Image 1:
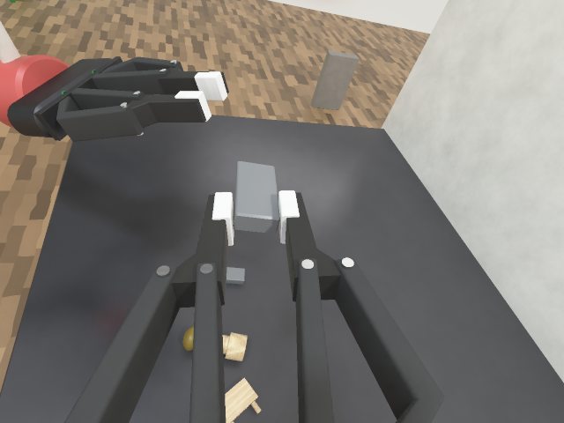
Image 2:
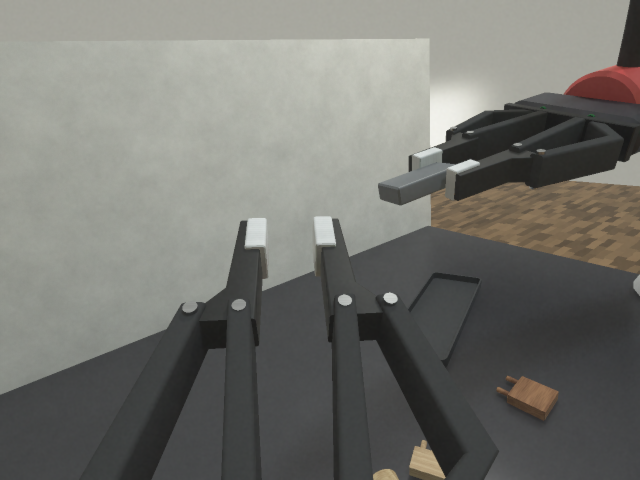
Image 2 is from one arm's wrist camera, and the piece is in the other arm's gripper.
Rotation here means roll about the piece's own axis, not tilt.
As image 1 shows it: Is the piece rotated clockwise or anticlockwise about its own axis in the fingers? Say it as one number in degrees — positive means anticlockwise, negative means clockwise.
-11
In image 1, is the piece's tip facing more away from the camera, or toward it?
away
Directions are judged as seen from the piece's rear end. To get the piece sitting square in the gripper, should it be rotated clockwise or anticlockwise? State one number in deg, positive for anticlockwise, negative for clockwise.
11
